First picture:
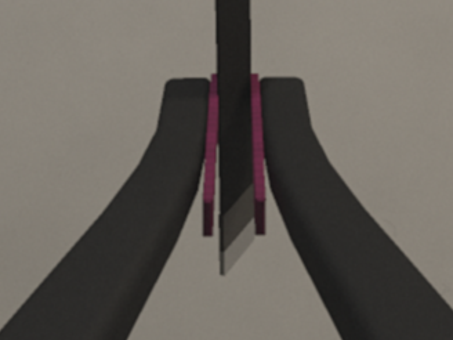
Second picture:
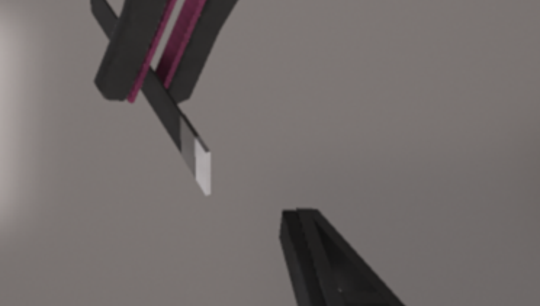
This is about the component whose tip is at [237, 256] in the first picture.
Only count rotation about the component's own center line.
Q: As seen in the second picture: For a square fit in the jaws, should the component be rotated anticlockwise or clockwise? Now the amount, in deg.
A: clockwise, 27°
